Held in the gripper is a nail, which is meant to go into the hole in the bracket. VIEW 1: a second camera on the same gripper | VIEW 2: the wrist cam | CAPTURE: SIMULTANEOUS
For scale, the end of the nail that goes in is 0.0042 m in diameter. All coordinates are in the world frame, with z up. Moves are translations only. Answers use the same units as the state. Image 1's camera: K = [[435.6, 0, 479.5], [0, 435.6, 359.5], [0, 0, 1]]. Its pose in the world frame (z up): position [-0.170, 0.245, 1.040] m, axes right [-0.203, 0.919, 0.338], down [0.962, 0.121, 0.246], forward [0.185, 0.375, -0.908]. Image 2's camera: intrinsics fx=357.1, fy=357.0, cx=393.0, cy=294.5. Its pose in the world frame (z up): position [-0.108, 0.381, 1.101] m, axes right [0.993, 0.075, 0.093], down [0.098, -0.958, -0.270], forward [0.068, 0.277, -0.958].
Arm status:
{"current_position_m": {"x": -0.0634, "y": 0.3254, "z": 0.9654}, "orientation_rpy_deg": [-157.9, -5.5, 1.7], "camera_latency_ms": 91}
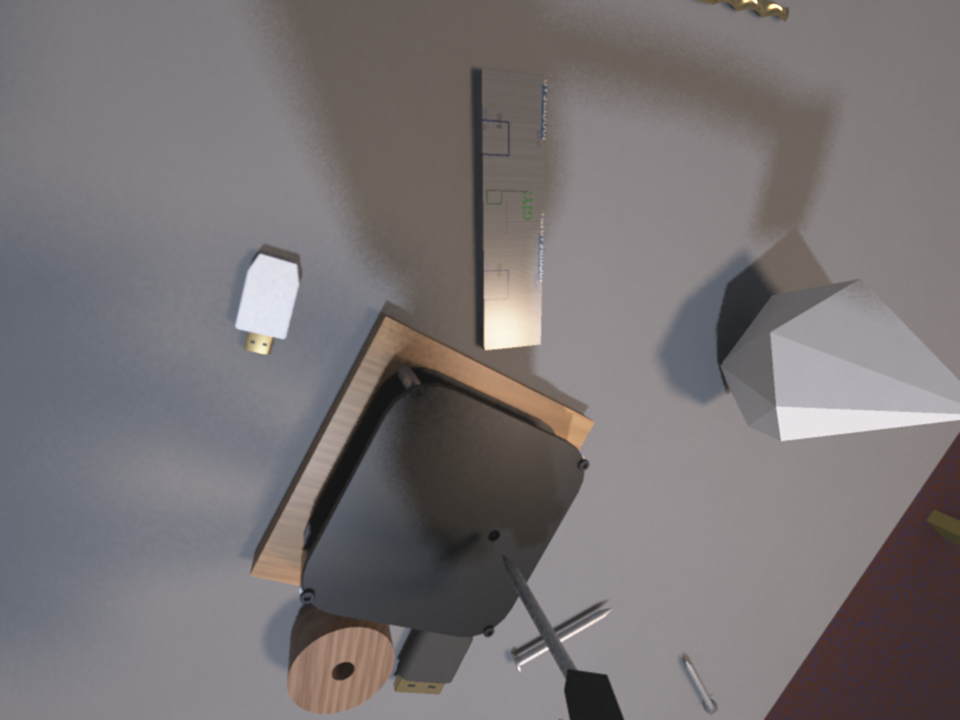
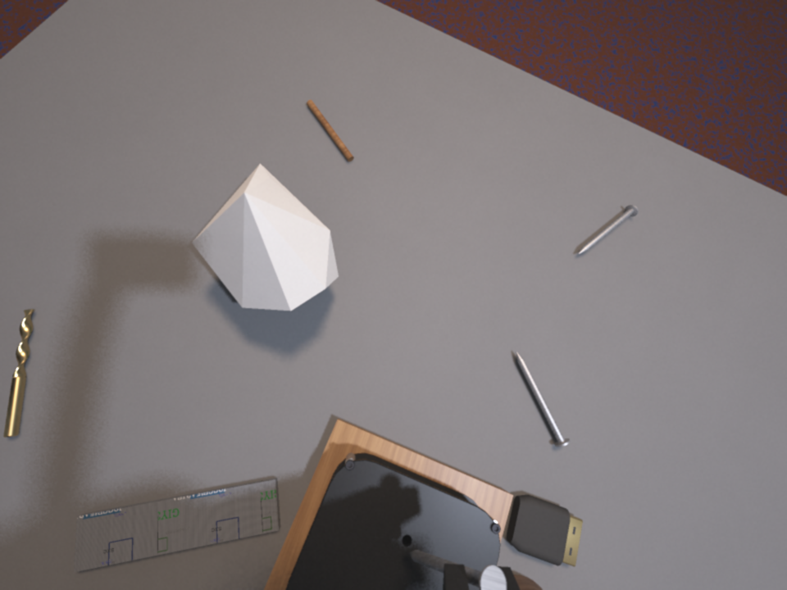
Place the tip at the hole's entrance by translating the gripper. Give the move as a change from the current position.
{"x": 0.0001, "y": 0.0011, "z": -0.0110}
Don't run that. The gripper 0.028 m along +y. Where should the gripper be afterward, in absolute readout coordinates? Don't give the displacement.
{"x": -0.0634, "y": 0.3534, "z": 0.9654}
